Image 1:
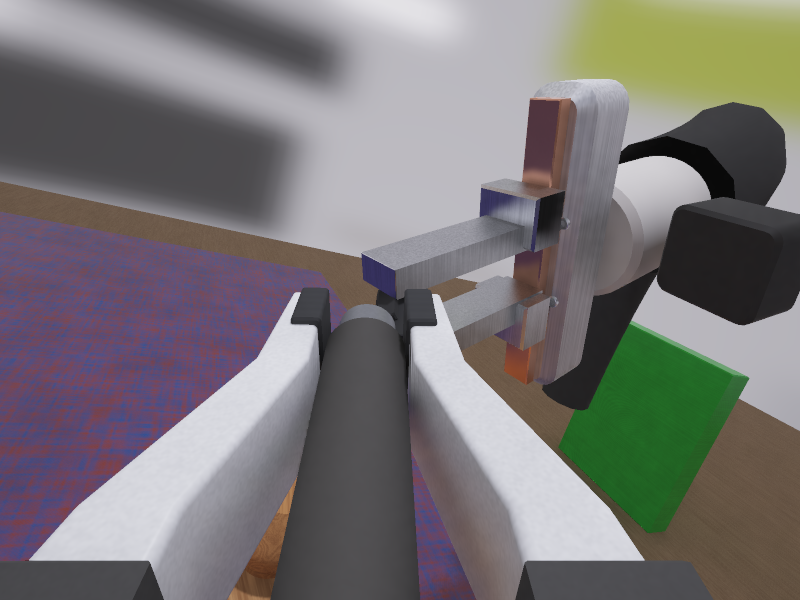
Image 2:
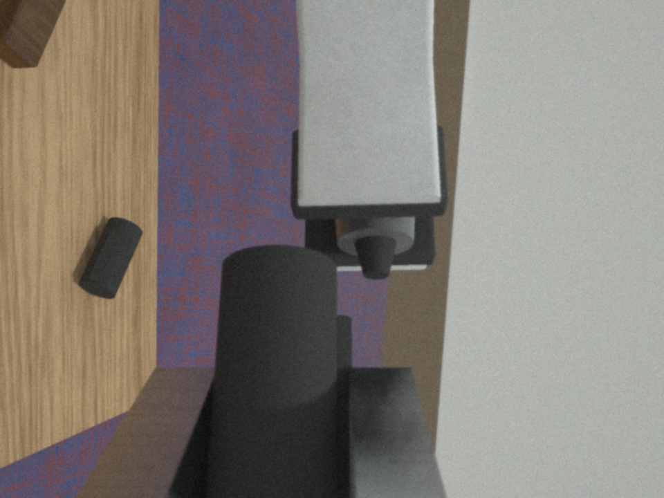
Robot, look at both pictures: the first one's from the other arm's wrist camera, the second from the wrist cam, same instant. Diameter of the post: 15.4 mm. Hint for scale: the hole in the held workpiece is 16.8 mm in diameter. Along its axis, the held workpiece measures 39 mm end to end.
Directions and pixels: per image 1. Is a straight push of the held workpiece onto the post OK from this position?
No. Shift the held workpiece 9 mm left and 16 mm to the near side. Then guide it straight on.
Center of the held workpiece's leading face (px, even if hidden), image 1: (402, 363)
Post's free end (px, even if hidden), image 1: (368, 316)
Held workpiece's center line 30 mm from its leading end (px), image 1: (403, 311)
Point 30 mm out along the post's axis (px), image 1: (372, 269)
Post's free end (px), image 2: (376, 275)
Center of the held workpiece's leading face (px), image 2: (279, 266)
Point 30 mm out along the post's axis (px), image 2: (380, 449)
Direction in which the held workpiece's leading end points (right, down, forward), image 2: [0.00, -0.92, 0.40]
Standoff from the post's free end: 1 mm
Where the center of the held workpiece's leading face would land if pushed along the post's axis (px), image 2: (280, 258)
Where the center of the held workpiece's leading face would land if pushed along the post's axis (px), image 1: (403, 366)
